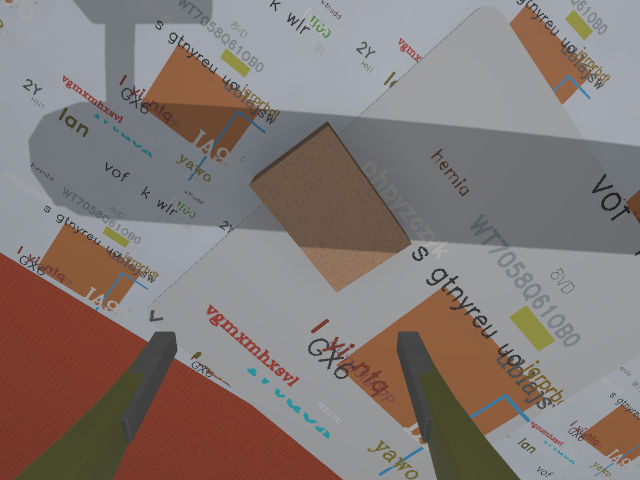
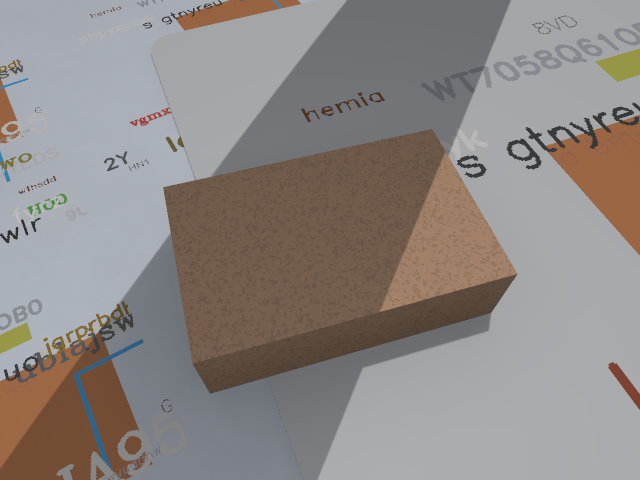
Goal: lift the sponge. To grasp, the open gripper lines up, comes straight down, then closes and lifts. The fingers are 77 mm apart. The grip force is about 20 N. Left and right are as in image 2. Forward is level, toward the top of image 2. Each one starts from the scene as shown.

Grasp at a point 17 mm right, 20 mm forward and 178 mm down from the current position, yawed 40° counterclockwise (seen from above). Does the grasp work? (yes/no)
yes

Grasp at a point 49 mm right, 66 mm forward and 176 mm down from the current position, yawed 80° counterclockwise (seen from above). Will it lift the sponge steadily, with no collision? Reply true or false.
false

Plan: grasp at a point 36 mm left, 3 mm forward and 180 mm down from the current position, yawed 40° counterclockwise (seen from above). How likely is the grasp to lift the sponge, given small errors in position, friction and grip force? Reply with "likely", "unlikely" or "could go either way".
could go either way
